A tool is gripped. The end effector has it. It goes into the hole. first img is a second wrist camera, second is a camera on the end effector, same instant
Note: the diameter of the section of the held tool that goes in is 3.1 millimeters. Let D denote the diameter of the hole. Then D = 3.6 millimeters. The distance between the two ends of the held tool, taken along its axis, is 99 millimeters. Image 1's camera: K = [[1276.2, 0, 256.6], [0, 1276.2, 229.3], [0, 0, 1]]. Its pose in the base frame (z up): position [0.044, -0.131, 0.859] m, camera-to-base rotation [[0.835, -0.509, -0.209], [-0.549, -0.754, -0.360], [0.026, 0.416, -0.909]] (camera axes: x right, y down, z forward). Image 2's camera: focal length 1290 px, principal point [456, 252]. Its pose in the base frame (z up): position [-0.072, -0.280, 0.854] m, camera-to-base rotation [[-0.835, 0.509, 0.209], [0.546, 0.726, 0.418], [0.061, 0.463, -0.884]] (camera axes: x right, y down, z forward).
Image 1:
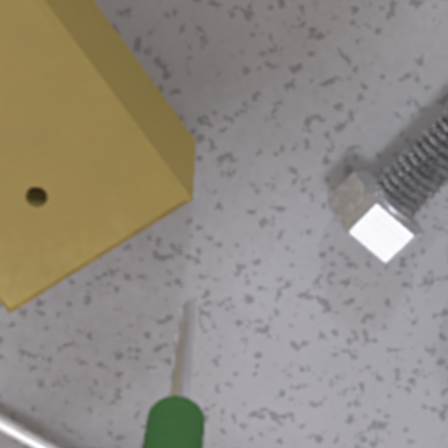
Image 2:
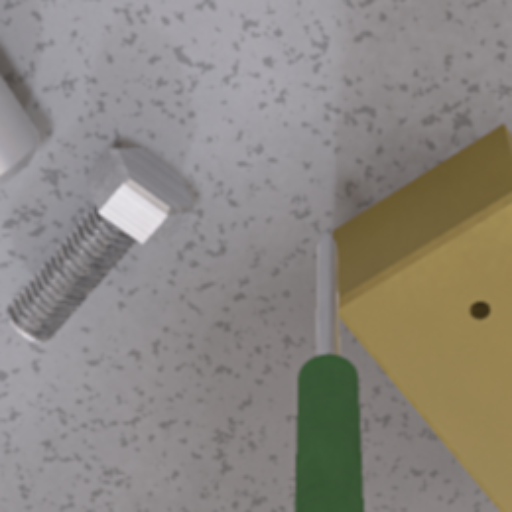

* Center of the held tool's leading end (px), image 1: [191, 299]
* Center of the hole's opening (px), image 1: [36, 196]
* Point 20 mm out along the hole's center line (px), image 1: [18, 250]
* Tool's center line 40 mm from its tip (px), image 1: [175, 425]
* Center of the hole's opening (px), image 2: [480, 310]
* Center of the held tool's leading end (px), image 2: [326, 232]
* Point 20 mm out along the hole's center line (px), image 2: [490, 376]
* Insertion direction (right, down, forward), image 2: [-0.06, -0.46, 0.88]
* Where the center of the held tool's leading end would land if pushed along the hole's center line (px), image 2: [327, 222]
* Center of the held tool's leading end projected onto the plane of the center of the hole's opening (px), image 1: [191, 289]

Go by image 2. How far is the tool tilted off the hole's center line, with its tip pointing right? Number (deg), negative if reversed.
-1.6

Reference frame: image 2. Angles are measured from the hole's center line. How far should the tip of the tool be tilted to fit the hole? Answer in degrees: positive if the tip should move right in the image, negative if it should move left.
+1.6°

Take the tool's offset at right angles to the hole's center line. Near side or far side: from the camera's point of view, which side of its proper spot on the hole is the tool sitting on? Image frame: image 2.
Near side

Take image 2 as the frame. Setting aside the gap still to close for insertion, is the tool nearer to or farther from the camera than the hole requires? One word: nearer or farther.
nearer

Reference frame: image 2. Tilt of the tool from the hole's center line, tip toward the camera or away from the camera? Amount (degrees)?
Toward, 2.7°

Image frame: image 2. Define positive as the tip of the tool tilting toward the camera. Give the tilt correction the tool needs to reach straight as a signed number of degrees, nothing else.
-2.7

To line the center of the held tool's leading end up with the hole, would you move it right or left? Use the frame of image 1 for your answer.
Left
